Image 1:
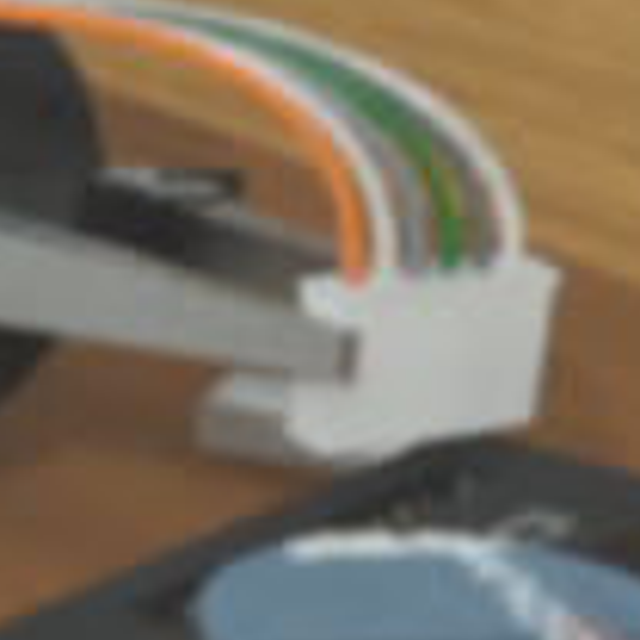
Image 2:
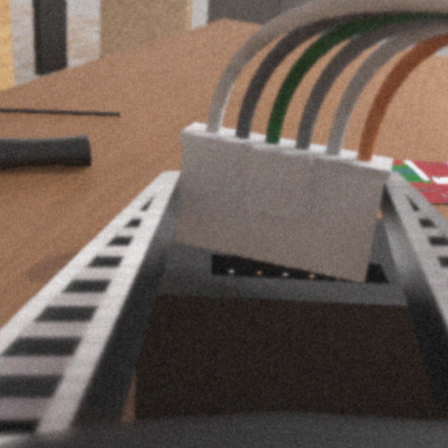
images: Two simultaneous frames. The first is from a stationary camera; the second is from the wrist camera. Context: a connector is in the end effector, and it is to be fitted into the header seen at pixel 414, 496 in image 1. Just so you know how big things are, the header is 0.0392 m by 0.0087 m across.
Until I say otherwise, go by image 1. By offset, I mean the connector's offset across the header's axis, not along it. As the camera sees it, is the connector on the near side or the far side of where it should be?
the far side
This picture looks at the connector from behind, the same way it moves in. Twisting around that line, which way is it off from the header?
Clockwise.
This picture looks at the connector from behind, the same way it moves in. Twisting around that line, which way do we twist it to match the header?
Counterclockwise.
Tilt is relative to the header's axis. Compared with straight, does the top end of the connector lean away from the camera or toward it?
toward
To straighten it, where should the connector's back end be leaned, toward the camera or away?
It should be leaned away from the camera.
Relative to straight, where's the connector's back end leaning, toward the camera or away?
It's leaning toward the camera.
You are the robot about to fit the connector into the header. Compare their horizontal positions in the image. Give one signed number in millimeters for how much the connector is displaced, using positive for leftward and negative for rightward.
+2 mm
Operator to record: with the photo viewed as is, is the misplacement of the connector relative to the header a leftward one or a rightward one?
Leftward
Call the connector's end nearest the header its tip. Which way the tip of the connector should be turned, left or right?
It should be turned to the right.
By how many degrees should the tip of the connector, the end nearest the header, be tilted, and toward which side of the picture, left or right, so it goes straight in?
3° to the right
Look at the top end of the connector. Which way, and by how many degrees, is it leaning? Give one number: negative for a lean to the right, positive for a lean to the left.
-3°
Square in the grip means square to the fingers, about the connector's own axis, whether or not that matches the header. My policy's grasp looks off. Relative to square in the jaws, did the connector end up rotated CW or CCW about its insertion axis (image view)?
CW
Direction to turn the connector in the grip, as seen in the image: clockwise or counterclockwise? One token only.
counterclockwise
